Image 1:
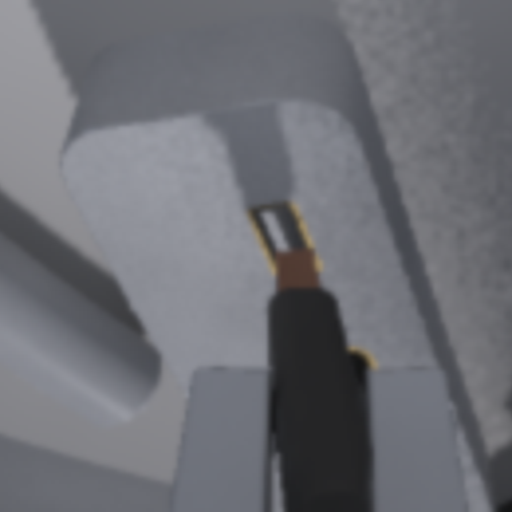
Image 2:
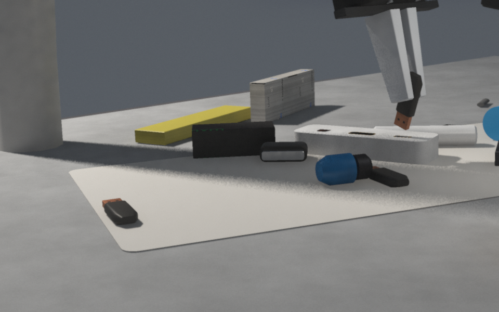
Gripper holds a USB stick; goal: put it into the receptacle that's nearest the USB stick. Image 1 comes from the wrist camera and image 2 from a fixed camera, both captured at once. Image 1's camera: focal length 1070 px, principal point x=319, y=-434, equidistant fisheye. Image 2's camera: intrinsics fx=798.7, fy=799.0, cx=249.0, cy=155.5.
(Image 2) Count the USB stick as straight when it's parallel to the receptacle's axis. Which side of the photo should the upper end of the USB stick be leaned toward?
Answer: The left.
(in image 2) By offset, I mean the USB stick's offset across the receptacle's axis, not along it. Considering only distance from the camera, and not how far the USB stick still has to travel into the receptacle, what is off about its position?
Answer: It is too close to the camera
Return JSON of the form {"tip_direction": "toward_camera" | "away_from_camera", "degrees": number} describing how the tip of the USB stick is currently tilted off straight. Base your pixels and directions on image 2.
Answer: {"tip_direction": "away_from_camera", "degrees": 16.6}
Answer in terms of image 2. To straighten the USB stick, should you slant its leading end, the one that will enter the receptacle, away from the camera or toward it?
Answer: toward
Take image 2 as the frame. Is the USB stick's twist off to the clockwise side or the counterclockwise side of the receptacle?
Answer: clockwise
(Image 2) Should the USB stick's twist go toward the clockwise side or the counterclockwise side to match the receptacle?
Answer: counterclockwise
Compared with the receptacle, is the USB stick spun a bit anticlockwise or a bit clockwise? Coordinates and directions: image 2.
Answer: clockwise
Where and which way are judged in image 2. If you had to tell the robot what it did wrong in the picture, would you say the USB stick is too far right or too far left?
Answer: I'd say it's too far left.
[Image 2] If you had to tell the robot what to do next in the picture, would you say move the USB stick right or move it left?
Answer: I'd say move it right.
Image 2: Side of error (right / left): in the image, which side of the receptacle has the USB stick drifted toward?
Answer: Left
